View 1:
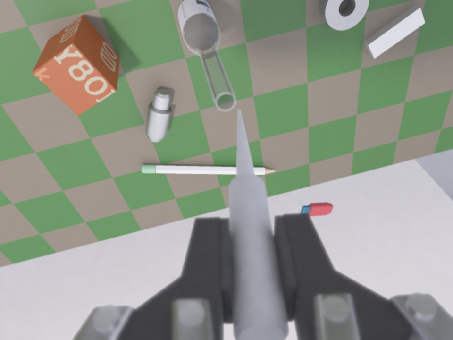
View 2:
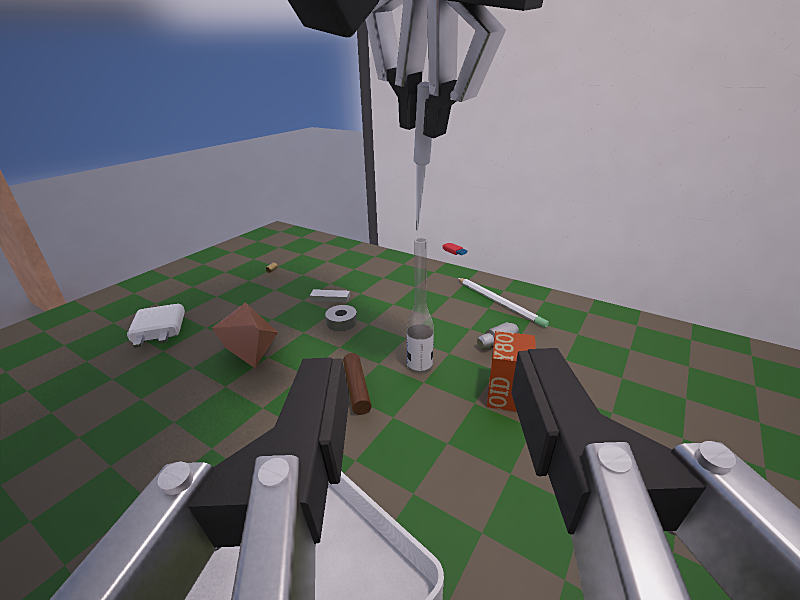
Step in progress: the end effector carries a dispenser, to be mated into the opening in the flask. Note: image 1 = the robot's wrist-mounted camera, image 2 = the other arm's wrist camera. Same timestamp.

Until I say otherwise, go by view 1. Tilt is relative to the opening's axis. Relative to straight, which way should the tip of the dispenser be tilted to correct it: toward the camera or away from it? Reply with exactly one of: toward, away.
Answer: toward

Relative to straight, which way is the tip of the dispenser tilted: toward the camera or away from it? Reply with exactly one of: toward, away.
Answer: away

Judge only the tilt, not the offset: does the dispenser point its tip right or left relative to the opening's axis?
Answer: right

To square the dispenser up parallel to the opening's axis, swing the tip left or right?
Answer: left

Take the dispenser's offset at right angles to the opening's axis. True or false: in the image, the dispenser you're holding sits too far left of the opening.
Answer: False

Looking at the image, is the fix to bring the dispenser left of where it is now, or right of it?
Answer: The fix is to bring it left.

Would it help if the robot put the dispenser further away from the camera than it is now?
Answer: No

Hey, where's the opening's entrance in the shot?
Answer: (225, 101)

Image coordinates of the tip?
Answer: (239, 110)

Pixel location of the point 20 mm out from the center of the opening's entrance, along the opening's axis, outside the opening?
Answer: (234, 127)

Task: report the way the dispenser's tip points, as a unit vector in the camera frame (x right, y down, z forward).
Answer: [-0.01, -0.58, 0.82]

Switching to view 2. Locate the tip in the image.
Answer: (417, 230)

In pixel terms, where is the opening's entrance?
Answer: (420, 240)

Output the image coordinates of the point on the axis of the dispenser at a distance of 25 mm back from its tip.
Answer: (419, 199)

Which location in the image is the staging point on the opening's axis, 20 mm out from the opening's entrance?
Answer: (421, 214)

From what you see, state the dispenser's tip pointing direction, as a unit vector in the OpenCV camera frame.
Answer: [-0.03, 0.75, 0.66]

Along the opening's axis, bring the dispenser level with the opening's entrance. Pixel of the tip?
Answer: (417, 238)

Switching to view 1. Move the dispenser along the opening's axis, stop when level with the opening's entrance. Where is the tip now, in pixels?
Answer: (236, 102)

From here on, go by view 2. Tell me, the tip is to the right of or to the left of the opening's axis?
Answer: left
